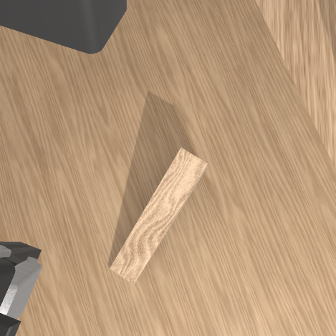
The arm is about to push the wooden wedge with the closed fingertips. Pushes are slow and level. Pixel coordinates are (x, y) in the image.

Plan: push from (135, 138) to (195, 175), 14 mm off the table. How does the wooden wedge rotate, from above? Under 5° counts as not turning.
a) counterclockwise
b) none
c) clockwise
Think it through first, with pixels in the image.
In the image, it goes mostly right.
The center of mass is at (167, 202).
The push's line passes above the center of mass.
Pushing right, above the center of mass, turns it clockwise.
Answer: c
